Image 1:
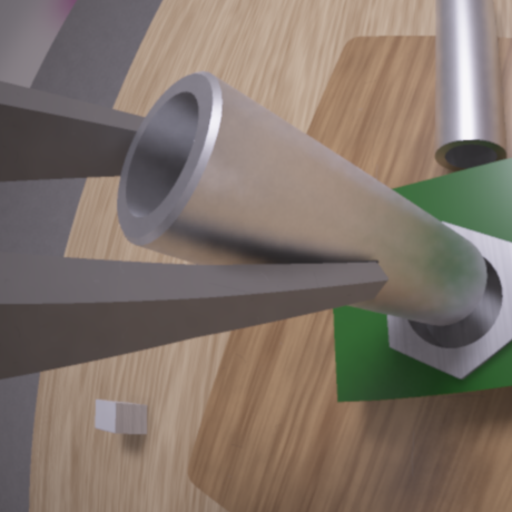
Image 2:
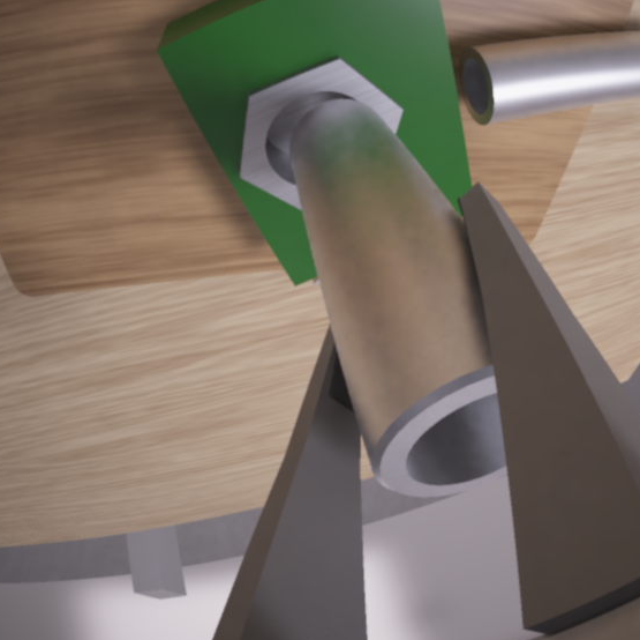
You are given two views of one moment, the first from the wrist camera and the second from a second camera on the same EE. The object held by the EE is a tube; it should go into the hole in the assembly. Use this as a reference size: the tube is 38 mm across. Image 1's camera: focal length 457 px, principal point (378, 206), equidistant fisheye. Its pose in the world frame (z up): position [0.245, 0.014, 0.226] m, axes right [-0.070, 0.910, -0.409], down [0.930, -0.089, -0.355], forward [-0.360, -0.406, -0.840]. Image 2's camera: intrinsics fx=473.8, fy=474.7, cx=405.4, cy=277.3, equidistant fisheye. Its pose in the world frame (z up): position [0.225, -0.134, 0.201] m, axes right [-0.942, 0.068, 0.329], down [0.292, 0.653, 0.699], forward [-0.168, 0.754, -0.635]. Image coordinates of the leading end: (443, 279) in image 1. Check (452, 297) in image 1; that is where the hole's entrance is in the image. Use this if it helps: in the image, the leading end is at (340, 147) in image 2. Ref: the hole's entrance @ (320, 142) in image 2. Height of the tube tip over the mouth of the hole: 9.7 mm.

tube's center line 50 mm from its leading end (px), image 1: (374, 249)
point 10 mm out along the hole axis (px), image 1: (445, 292)
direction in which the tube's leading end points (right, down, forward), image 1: [0.55, 0.32, 0.77]
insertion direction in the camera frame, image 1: [0.41, 0.36, 0.84]
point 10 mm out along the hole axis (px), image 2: (325, 154)
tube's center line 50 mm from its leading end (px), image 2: (371, 211)
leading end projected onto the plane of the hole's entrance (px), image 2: (334, 135)
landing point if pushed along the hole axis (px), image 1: (449, 284)
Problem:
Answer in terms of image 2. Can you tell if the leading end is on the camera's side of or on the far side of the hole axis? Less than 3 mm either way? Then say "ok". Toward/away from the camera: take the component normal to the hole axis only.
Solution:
ok
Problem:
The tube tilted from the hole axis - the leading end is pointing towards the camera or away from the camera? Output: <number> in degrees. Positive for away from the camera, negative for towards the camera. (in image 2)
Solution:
9
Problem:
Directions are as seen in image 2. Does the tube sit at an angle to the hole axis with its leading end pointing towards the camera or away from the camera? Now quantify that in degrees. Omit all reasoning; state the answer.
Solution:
away, 9°
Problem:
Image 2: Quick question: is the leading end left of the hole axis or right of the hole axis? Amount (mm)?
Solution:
right, 5.9 mm
